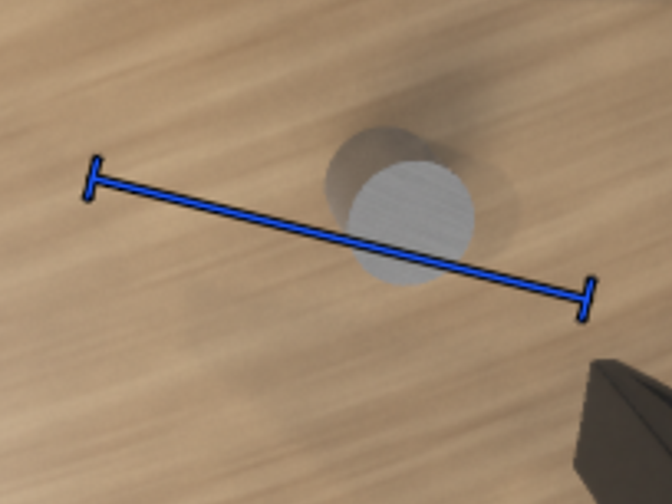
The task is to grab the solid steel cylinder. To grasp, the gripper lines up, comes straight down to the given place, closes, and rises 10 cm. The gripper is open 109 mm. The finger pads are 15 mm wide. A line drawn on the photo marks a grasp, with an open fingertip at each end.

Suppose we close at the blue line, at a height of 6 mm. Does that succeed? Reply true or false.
true
